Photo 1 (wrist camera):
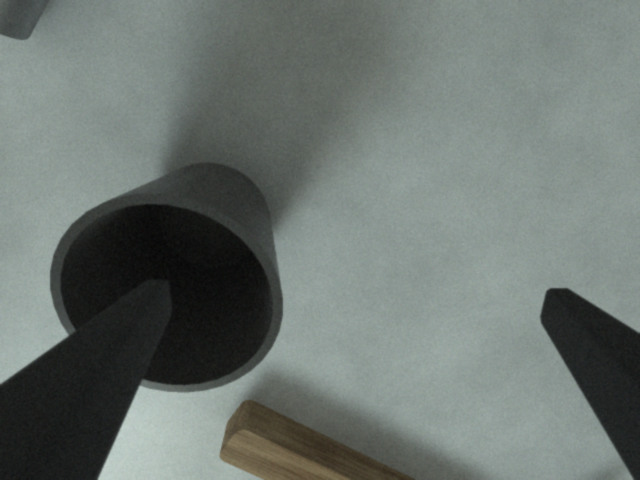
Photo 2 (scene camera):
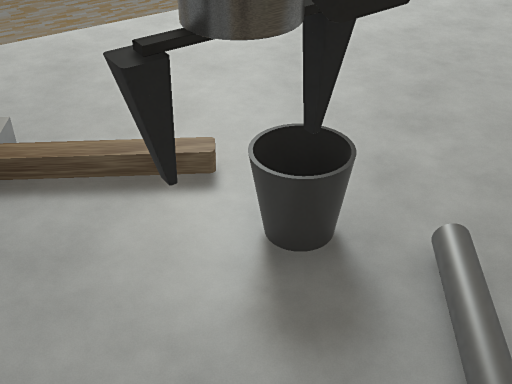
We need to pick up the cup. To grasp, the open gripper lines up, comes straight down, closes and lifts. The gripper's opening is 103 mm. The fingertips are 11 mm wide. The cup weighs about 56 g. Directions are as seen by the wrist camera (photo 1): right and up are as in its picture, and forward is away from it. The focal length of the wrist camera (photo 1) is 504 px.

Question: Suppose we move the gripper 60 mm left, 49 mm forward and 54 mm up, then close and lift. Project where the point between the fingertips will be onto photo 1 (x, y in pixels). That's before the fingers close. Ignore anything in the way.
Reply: (185, 139)

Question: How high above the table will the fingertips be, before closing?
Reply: 34 mm

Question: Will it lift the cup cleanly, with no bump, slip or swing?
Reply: No.

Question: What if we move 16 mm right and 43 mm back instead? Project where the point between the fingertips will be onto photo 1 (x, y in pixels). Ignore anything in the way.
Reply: (457, 326)

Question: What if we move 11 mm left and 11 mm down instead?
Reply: (316, 338)

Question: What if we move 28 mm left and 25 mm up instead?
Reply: (255, 209)
